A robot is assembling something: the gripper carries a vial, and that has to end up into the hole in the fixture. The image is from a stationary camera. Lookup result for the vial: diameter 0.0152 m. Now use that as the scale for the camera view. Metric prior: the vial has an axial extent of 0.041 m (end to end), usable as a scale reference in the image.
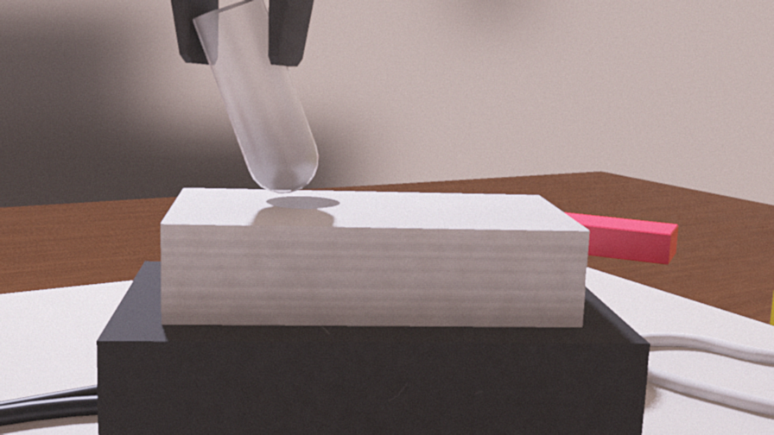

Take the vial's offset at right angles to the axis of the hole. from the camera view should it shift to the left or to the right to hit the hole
to the right

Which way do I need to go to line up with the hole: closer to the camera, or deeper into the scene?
Deeper into the scene.

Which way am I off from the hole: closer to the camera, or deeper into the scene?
Closer to the camera.

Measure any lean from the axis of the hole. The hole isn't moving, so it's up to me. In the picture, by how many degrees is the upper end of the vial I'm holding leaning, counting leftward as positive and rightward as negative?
21°

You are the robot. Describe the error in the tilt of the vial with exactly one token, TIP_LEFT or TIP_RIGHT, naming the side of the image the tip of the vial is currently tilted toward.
TIP_RIGHT

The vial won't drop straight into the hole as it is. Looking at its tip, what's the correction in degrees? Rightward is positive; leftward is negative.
-21°
